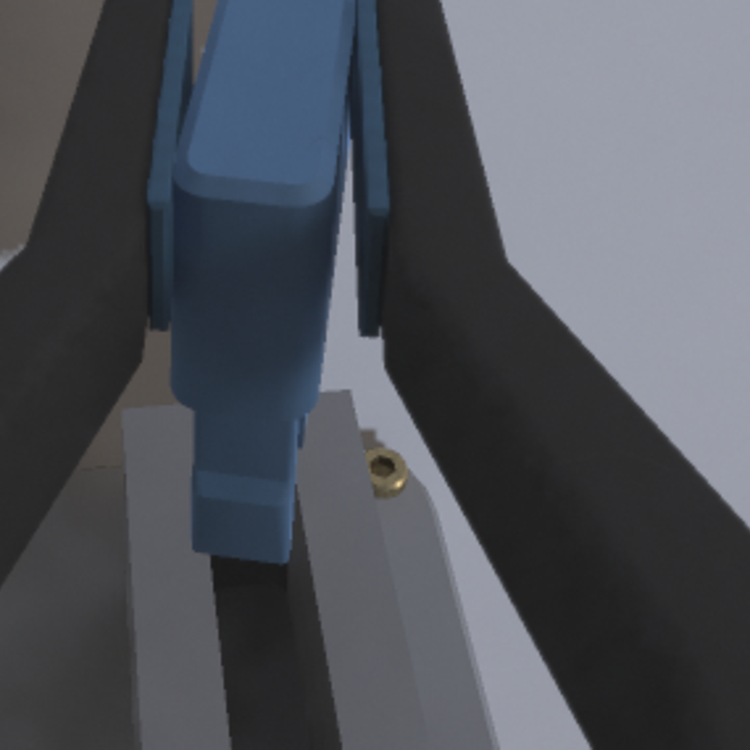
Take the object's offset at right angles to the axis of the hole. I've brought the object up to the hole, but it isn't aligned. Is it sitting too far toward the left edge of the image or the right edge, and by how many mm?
The left edge, 1.0 mm
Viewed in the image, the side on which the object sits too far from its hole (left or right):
Left
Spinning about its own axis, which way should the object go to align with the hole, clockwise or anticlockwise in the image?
It should go anticlockwise.
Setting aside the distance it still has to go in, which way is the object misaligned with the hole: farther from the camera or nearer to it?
Farther
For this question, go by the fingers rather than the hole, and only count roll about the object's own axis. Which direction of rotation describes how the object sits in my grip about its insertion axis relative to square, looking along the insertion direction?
Clockwise
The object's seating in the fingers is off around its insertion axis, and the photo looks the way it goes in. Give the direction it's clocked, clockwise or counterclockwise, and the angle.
clockwise, 6°
